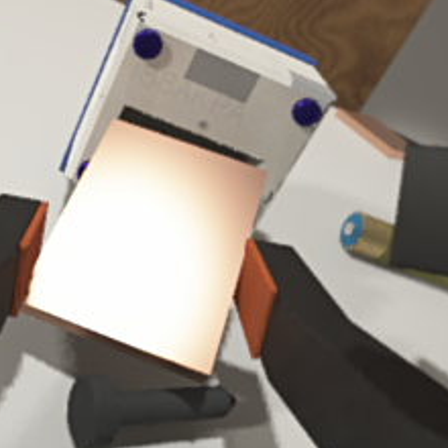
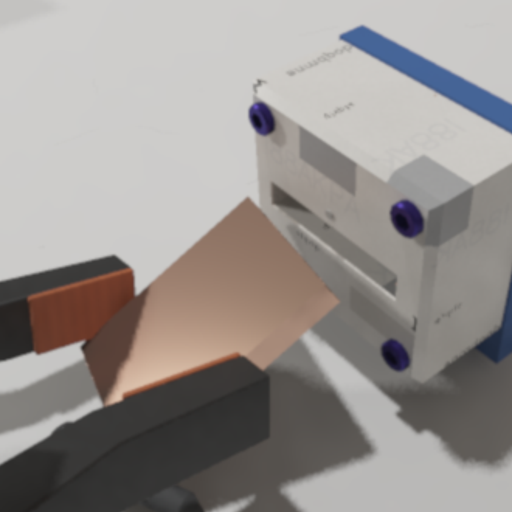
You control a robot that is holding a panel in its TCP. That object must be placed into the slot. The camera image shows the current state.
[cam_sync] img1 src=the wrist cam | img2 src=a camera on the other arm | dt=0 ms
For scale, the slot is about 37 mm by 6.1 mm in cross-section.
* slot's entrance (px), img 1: [191, 145]
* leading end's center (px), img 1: [187, 151]
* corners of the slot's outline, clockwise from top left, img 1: [125, 105], [265, 162], [253, 182], [115, 127]
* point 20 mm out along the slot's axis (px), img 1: [196, 185]
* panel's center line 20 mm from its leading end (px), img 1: [159, 221]
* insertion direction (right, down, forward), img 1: [0.02, -0.45, 0.89]
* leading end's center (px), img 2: [290, 244]
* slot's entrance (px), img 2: [329, 237]
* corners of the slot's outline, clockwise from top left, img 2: [271, 182], [396, 275], [394, 299], [272, 204]
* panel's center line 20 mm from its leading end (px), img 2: [214, 312]
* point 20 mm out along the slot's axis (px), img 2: [249, 283]
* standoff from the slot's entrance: 0.008 m
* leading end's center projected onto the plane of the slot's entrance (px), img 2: [322, 226]
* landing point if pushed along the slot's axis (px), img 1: [185, 136]
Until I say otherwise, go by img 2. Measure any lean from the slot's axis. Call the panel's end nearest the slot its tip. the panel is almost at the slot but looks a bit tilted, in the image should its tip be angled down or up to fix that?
its tip should be angled down.
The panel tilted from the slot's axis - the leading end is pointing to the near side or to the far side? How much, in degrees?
28° to the near side
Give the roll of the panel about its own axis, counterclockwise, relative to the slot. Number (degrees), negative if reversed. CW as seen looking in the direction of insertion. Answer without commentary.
13
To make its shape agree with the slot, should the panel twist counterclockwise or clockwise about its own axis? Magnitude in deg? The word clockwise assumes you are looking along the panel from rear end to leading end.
13° clockwise
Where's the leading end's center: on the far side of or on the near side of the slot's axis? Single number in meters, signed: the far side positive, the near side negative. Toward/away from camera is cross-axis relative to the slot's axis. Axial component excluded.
0.000
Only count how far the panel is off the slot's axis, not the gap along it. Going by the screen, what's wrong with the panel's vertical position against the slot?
It's high
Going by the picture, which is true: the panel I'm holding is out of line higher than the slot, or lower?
higher
